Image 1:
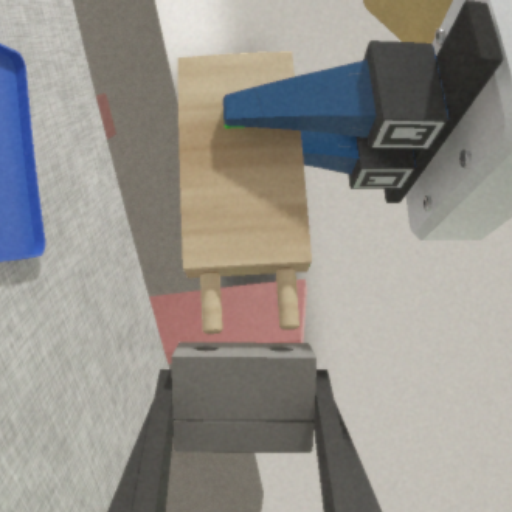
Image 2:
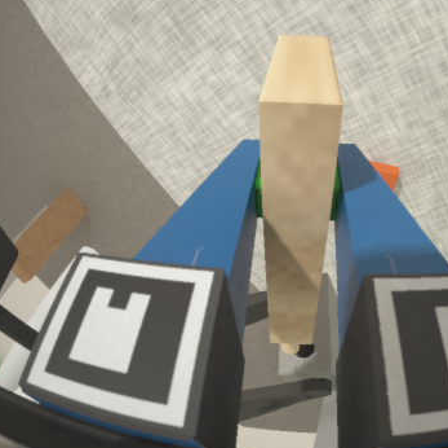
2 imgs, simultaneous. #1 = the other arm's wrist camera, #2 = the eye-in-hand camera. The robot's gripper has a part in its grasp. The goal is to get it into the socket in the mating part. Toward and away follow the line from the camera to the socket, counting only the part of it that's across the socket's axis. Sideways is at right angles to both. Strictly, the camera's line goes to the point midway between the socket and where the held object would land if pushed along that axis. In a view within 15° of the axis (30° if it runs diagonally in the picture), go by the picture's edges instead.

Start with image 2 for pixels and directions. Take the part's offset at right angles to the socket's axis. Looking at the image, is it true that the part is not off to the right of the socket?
Yes

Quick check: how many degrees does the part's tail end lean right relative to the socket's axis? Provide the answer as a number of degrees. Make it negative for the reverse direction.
+17

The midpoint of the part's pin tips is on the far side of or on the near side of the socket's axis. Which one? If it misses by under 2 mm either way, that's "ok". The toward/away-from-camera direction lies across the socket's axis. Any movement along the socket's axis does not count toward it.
ok

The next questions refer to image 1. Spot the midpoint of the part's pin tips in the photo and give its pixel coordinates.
[251, 330]

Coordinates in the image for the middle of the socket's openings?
[244, 348]

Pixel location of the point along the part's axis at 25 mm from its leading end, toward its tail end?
[245, 234]

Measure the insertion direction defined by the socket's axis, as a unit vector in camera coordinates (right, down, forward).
[0.00, 0.97, 0.25]

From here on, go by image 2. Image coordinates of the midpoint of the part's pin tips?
[291, 319]

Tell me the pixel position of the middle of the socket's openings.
[304, 320]

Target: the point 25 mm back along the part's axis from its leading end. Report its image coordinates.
[293, 271]

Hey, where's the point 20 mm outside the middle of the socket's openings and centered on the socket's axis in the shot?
[285, 290]

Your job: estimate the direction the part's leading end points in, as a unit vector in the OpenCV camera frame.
[-0.04, 0.79, 0.61]

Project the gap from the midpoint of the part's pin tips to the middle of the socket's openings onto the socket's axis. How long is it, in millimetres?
5.0 mm

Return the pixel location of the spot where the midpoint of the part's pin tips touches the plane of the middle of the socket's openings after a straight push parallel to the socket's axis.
[296, 326]

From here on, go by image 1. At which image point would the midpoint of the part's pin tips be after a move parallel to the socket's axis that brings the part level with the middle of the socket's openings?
[250, 350]

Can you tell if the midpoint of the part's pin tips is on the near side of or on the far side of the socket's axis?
near side

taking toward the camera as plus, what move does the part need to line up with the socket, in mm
-2.6 mm
